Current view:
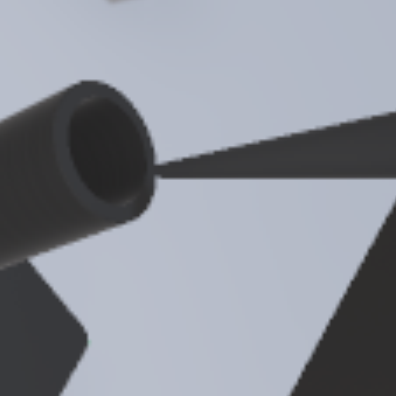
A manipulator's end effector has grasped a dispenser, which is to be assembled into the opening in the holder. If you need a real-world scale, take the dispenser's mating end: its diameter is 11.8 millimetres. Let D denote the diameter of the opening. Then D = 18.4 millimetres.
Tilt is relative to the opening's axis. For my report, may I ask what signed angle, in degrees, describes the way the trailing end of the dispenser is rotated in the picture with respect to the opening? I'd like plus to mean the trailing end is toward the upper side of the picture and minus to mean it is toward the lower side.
-13°

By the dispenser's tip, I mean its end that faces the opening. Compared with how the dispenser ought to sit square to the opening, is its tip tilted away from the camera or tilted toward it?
Toward it

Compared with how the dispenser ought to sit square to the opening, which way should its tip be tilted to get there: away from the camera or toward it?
Away from the camera

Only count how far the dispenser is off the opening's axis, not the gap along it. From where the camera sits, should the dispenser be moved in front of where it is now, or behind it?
in front

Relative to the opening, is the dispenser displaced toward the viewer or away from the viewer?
Away from the viewer

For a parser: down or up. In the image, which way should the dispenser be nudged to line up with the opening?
up
